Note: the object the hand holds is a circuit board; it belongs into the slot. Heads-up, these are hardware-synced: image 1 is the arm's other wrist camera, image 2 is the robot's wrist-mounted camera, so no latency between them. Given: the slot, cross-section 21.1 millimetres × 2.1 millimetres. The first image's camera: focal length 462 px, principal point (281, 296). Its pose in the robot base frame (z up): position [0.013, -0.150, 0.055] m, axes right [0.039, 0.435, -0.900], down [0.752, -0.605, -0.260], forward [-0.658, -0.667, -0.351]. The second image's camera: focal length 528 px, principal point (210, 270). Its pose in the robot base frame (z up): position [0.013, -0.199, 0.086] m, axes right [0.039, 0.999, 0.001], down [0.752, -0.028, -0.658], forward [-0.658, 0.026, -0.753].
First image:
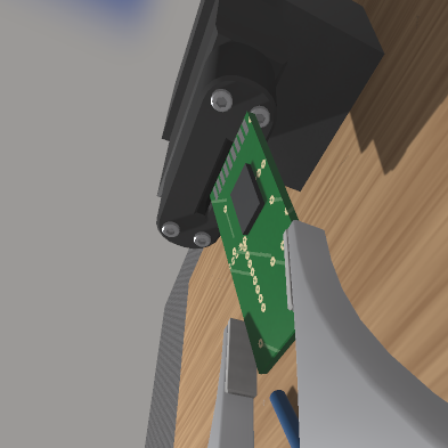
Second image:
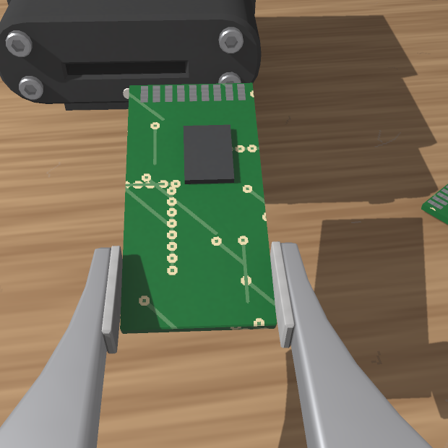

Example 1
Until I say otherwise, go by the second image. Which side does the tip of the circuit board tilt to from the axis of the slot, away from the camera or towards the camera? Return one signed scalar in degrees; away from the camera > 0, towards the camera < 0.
-14.7
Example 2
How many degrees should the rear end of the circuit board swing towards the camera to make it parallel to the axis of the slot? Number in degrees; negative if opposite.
14.7
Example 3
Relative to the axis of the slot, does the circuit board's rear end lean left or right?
Right
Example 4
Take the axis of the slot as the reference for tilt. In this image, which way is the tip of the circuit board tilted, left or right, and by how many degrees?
Left, 2.0 degrees
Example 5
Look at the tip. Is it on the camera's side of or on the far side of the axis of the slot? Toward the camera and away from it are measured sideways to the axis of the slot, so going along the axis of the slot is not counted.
Camera's side
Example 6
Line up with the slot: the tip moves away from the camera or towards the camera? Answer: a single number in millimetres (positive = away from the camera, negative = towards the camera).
1.9
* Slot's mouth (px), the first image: (215, 181)
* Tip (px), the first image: (230, 156)
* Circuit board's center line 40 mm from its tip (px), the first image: (285, 322)
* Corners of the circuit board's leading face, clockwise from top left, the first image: (246, 110), (254, 112), (216, 196), (209, 195)
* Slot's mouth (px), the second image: (125, 70)
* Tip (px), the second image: (191, 86)
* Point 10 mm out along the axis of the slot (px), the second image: (121, 100)
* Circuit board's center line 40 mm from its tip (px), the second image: (198, 307)
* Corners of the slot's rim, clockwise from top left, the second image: (64, 65), (185, 63), (185, 74), (67, 76)
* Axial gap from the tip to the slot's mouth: 7.0 mm
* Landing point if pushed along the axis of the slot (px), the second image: (190, 66)
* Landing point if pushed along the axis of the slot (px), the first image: (231, 138)
